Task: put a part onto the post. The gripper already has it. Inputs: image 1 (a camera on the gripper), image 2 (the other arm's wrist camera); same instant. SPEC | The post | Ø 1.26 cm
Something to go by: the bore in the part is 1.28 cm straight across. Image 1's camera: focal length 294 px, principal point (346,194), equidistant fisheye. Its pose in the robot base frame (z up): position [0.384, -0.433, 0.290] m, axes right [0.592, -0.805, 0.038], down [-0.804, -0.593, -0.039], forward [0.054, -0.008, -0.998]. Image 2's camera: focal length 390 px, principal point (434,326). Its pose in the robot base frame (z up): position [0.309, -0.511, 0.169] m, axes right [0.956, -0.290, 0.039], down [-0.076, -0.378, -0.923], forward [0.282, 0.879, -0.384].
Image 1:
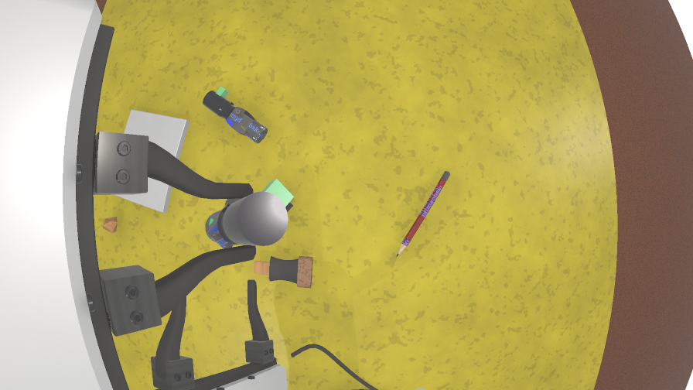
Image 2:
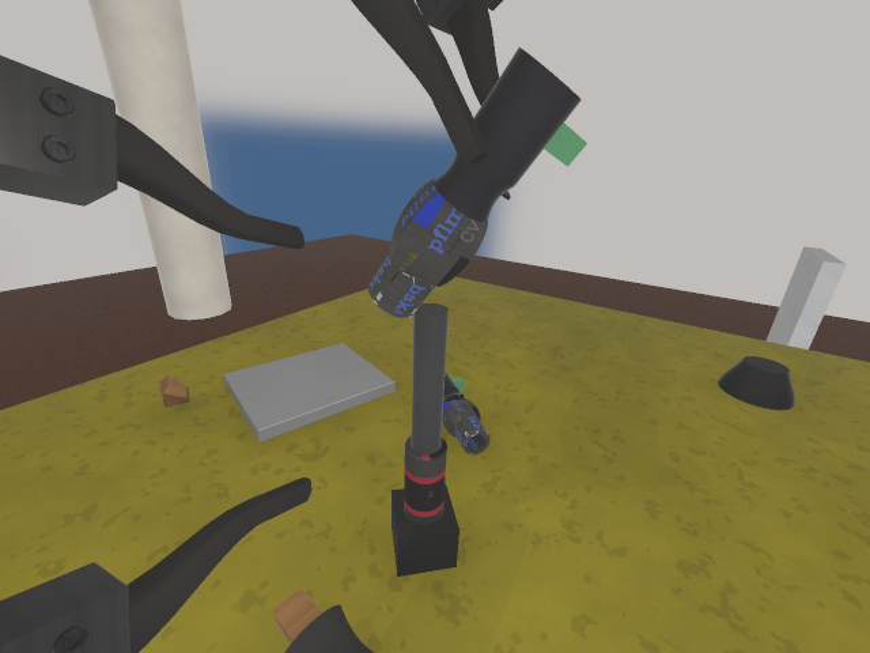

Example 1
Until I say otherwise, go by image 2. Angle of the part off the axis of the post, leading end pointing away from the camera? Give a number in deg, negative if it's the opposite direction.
18
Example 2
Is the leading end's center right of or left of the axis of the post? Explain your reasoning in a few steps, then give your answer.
Leading end at (392,298), post at (431,308)
Gap along the axis ≈ 5.1 mm
Pushed straight on, it lands at (392,312)
Its miss has a component of 39.0 px left
Scale that way ≈ 2.83 px/mm
Offset = 39.0 / 2.83 = 13.8 mm
=> Left
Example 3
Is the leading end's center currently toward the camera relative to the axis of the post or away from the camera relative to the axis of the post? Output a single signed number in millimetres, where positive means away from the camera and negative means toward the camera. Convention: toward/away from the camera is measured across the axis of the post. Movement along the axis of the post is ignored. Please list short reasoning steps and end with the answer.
Image 2: leading end at (392,298), post at (431,308)
Image 1: leading end at (219,227), post at (234,206)
Let g be the gap along the axis, d the offset away from image 2's camera, and s the offset to the right in image 2
s ≈ -13.8 mm
In image 2 it looks 2.9 mm out along the axis: 0.94 g + 0.34 d + 0.02 s = 2.9
In image 1 it looks 12.5 mm across the axis (down is positive): -0.77 d - 0.63 s = 12.5
Solving: g = 5.2 mm, d = -4.9 mm
=> -4.9
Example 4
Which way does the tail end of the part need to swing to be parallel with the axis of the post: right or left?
Left
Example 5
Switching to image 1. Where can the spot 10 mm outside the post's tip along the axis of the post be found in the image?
(228,206)
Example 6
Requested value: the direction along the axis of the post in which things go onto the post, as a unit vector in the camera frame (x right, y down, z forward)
[-0.04, 0.04, 1.00]
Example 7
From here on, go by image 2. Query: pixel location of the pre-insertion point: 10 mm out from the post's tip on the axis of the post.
(432,281)
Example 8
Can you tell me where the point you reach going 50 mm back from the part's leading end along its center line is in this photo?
(480,173)
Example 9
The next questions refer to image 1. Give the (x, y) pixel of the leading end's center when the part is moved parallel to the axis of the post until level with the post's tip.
(223,226)
